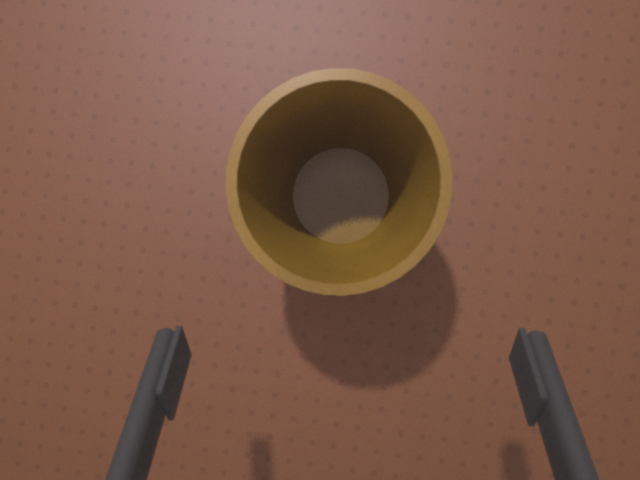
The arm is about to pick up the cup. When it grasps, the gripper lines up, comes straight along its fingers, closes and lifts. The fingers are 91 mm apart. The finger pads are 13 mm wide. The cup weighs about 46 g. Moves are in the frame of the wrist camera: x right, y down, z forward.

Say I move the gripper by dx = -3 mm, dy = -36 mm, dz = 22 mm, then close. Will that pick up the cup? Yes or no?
Yes

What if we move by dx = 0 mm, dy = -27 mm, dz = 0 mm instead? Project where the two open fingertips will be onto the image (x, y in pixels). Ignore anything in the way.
[187, 244] and [513, 243]

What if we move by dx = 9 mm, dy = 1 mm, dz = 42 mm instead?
[242, 319] and [494, 320]

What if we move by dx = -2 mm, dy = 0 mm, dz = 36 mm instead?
[208, 319] and [469, 321]

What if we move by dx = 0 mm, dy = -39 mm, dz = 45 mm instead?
[219, 210] and [466, 209]
